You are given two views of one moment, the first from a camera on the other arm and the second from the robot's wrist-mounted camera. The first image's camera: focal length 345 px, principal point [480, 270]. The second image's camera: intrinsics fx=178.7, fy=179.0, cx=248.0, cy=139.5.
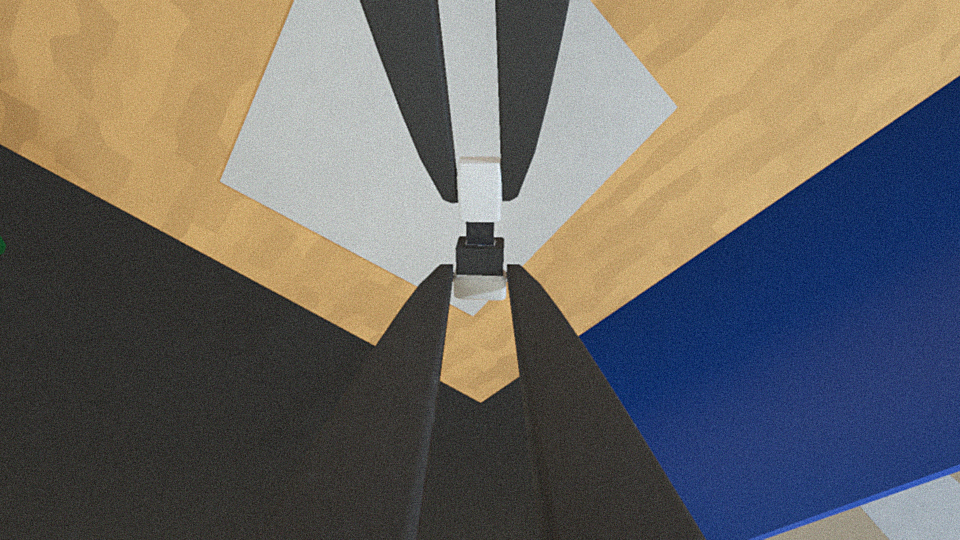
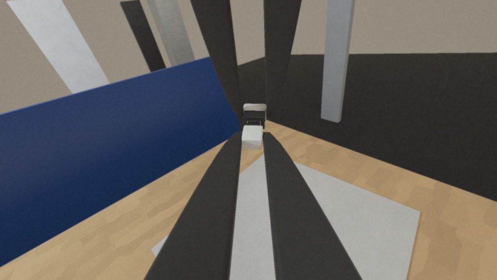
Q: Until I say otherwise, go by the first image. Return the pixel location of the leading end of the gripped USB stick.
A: [480, 241]
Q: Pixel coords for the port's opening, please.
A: [480, 242]
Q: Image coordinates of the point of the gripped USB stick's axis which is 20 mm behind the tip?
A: [479, 199]
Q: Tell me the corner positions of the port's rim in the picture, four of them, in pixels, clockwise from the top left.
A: [467, 239], [494, 240], [494, 245], [466, 244]
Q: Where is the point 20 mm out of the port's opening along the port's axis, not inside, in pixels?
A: [480, 198]
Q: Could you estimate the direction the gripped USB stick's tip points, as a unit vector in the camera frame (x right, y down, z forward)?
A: [0.01, 0.83, 0.56]
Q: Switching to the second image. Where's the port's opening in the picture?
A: [253, 123]
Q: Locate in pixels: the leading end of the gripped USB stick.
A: [253, 123]
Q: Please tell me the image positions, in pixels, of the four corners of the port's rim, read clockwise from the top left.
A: [247, 121], [260, 121], [260, 125], [247, 125]
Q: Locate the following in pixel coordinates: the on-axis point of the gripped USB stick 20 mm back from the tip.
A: [252, 134]
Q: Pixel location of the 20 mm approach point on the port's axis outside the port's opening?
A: [252, 135]
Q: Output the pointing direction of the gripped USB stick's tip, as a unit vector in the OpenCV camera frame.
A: [0.08, -0.55, 0.83]
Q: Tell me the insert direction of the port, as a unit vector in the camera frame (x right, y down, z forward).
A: [0.08, -0.62, 0.78]
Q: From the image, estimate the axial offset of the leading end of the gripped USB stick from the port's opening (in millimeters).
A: 0.3
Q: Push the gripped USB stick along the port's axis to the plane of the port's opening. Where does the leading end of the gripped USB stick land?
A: [253, 123]
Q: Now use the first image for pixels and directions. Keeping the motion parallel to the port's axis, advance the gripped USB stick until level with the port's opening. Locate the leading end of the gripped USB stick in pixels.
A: [480, 242]
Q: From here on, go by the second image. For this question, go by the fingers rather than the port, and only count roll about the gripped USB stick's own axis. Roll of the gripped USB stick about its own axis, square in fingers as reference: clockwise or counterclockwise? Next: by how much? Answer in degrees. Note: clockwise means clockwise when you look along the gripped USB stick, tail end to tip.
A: 0°
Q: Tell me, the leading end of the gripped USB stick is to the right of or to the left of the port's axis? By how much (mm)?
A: 0.0 mm
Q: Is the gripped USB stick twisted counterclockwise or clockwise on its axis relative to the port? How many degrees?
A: 0°
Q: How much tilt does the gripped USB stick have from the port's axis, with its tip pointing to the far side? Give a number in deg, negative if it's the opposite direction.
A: 5
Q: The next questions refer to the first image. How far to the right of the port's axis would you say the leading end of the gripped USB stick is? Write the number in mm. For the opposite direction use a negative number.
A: 0.0
